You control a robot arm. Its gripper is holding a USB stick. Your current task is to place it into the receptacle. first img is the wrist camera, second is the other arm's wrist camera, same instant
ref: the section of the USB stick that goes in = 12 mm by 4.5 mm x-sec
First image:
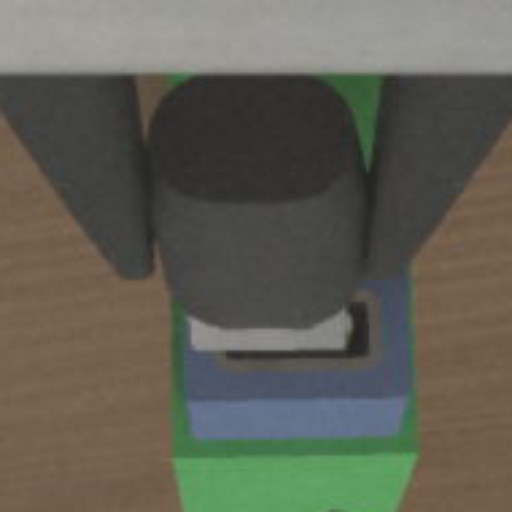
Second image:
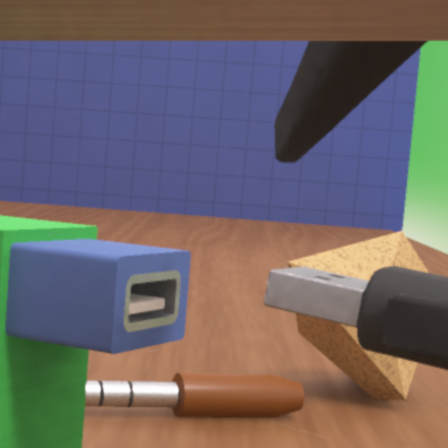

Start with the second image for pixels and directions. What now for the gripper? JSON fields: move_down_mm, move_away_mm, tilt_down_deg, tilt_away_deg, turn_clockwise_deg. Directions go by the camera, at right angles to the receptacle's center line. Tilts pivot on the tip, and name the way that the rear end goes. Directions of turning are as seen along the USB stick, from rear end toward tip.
{"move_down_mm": 4.2, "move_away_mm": -2.1, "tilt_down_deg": -5, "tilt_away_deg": -3, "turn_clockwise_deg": -1}
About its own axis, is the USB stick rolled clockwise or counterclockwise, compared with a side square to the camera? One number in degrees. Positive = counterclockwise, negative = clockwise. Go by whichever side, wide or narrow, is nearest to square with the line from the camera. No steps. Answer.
7.3
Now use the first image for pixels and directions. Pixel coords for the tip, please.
(269, 324)
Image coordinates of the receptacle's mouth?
(296, 330)
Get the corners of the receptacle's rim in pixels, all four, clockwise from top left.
(224, 304), (367, 301), (369, 357), (225, 360)
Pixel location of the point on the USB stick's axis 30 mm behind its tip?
(253, 160)
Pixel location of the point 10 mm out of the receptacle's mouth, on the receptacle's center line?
(299, 299)
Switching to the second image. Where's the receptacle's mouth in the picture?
(153, 300)
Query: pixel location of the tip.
(283, 285)
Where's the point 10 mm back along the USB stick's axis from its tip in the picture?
(360, 302)
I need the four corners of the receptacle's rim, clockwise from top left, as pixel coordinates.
(130, 284), (176, 278), (173, 315), (127, 323)
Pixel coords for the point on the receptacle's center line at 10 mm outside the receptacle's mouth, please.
(222, 310)
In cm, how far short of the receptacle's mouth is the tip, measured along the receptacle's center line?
1.69 cm
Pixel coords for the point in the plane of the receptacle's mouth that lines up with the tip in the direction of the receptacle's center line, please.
(164, 269)
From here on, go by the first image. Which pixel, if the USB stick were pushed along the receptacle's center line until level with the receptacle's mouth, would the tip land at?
(268, 374)
